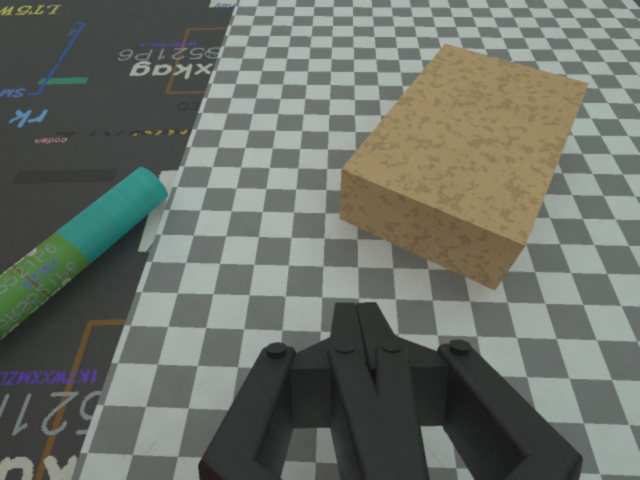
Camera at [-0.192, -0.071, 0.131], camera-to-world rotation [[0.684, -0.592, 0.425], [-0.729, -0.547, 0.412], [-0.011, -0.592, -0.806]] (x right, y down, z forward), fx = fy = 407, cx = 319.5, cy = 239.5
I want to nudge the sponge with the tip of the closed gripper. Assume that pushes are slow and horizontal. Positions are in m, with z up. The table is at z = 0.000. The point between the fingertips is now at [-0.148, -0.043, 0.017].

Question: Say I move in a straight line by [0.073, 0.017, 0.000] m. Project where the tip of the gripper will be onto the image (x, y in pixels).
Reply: [442, 171]

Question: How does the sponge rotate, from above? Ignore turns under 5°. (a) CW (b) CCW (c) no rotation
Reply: c
